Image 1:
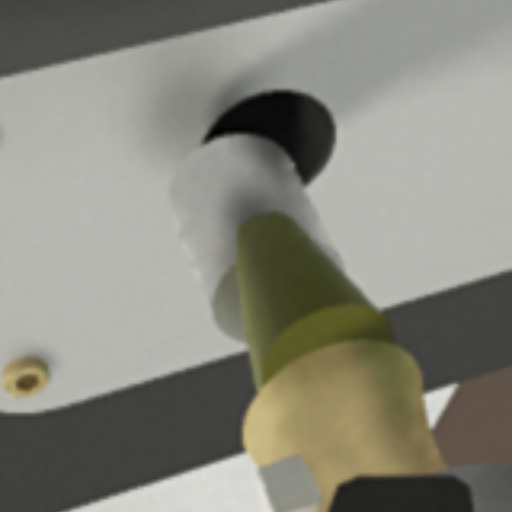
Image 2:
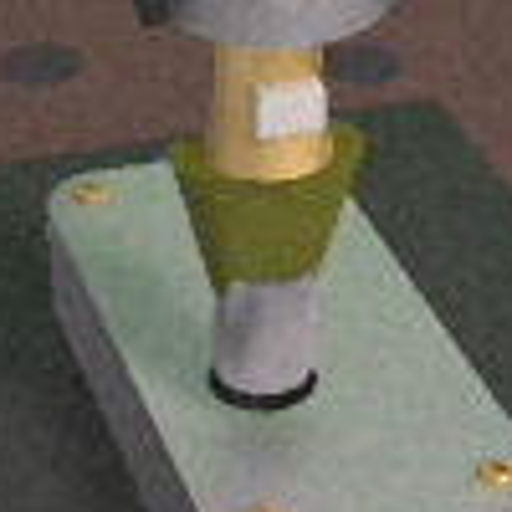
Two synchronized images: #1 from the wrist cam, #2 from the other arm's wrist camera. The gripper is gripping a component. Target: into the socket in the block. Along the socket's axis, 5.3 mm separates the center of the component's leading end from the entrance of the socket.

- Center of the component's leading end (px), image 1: (229,184)
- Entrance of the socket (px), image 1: (268,148)
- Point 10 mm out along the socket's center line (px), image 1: (303,217)
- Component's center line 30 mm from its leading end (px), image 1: (346,437)
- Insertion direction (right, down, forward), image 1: [-0.42, -0.55, 0.72]
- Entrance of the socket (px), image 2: (261,378)
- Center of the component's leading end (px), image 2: (262,366)
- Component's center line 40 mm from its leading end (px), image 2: (269,33)
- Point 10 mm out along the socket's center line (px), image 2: (263,304)
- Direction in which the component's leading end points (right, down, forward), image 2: [-0.03, 0.79, 0.62]
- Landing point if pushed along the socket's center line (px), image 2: (261,405)
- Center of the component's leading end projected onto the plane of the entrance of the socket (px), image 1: (213,147)

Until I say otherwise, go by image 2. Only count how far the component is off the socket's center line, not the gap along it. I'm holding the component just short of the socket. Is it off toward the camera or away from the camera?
It's off toward the camera.

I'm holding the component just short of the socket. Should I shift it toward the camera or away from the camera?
I should shift it away from the camera.

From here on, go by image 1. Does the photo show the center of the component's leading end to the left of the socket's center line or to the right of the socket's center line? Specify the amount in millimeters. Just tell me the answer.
Left, 4 mm

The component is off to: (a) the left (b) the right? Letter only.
a
